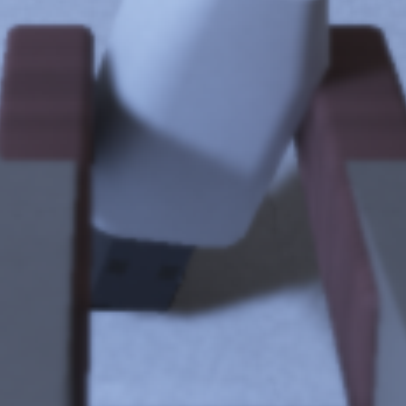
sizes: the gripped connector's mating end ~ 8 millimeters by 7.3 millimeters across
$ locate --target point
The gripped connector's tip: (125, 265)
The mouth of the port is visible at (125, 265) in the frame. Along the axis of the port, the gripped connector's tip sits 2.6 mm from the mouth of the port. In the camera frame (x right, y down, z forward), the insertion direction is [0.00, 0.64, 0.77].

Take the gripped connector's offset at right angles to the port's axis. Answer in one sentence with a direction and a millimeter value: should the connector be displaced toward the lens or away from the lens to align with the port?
It should be displaced 1.7 mm away from the lens.

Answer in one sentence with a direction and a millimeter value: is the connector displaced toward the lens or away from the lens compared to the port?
It is displaced 1.7 mm toward the lens.

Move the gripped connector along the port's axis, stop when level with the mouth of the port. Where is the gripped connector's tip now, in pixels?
(125, 285)

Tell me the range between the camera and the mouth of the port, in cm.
15.3 cm

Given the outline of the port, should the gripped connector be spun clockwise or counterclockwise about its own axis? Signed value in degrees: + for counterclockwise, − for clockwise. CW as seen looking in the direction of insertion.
0.0

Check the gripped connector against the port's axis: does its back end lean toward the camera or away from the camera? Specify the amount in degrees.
Toward, 1.8°

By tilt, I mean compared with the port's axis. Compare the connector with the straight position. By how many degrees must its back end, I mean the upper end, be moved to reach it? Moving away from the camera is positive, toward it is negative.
+1.8°

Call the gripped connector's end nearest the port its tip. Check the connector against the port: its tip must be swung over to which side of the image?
Right

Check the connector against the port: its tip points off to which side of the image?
Left

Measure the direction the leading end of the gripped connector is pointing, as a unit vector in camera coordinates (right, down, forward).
[-0.21, 0.60, 0.78]
